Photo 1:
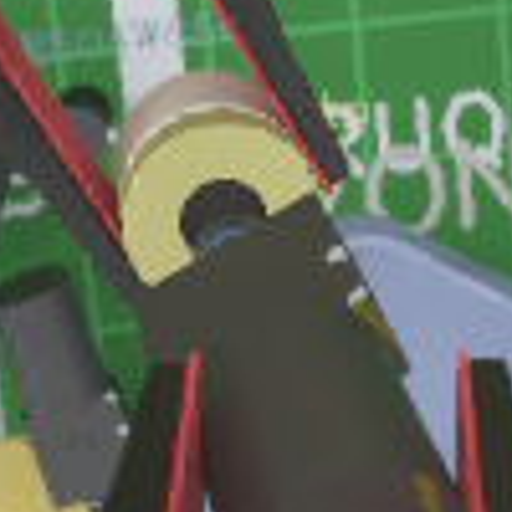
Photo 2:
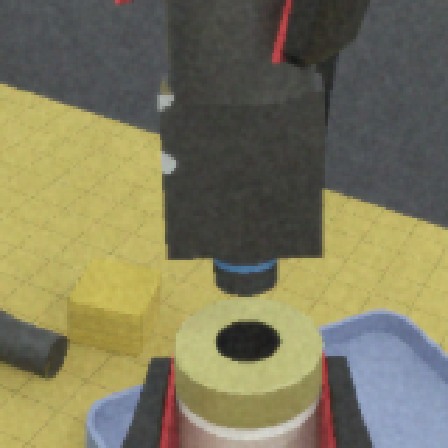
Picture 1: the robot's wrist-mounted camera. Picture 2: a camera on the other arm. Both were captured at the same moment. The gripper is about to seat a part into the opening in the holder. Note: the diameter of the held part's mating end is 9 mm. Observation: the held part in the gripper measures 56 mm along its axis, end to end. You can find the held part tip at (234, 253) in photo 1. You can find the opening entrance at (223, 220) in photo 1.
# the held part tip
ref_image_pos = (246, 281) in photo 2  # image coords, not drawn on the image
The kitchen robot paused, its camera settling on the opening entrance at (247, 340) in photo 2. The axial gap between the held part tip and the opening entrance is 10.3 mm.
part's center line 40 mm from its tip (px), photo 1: (317, 464)

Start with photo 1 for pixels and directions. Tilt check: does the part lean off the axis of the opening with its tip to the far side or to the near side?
near side

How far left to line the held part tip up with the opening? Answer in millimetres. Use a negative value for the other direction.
0
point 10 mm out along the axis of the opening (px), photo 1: (232, 251)
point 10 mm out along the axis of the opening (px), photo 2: (246, 284)
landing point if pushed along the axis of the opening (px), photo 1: (224, 221)
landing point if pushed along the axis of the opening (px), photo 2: (247, 340)

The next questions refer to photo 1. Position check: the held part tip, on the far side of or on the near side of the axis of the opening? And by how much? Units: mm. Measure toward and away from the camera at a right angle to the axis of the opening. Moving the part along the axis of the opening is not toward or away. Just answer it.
0 mm

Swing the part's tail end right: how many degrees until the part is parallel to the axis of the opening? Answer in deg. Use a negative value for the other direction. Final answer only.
-2

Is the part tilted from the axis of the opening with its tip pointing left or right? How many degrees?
left, 2 degrees
